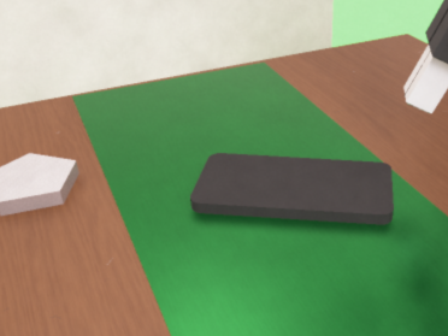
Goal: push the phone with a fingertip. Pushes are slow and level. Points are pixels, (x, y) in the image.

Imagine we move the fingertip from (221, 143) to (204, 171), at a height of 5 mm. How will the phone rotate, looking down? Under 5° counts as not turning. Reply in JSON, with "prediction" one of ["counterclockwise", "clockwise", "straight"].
{"prediction": "counterclockwise"}

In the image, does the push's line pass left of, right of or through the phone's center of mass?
Left of it

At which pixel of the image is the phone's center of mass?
(295, 186)
